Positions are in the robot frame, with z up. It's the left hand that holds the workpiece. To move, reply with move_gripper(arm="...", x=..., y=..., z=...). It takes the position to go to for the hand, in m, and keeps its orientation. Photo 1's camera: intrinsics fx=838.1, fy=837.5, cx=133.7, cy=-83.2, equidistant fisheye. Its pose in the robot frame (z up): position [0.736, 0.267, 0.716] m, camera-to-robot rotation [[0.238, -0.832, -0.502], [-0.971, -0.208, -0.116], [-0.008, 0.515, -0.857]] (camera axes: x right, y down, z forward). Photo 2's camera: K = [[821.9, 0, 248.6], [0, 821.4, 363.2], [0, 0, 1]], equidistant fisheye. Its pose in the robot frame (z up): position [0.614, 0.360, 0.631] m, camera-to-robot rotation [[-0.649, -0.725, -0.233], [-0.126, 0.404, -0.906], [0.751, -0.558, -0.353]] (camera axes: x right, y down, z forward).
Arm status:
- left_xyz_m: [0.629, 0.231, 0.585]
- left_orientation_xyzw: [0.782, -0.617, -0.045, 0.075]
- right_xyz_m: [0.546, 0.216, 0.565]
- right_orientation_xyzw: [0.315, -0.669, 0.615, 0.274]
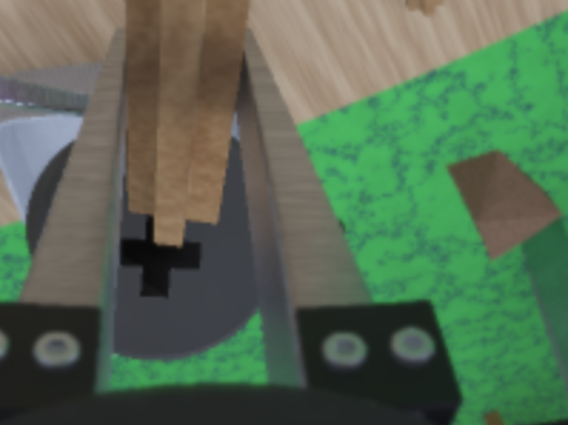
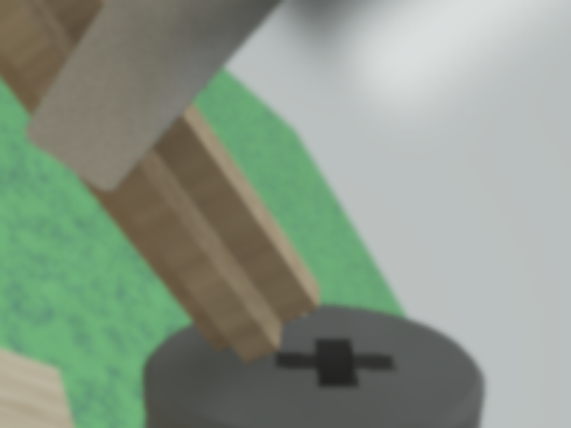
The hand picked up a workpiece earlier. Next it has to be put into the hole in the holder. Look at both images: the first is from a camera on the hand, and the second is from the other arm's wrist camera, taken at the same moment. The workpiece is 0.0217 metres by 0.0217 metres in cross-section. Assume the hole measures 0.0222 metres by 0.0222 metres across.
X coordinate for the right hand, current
0.546
